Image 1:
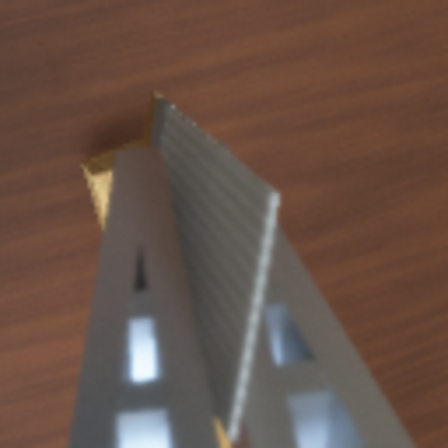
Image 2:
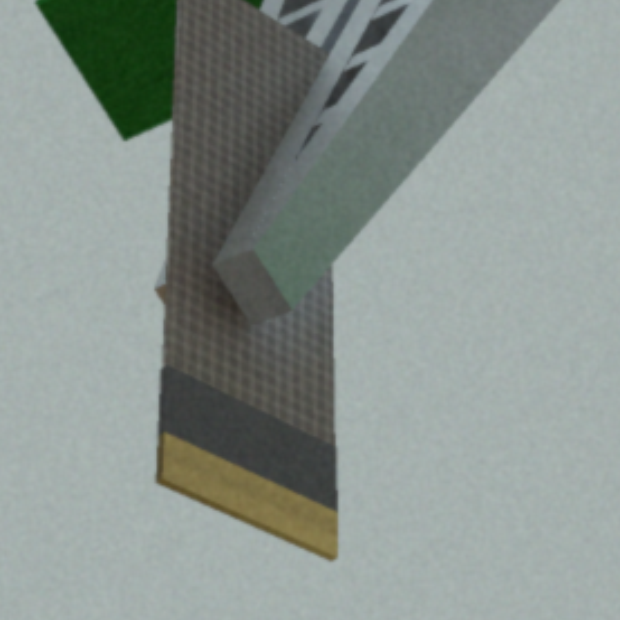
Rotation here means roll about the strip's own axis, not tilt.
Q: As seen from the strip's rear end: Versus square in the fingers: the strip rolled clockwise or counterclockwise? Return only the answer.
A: clockwise
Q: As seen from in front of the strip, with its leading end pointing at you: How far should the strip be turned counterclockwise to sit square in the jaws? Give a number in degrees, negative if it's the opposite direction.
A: -13
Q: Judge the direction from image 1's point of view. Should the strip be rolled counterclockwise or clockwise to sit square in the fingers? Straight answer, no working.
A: counterclockwise
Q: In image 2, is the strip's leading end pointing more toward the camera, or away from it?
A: toward
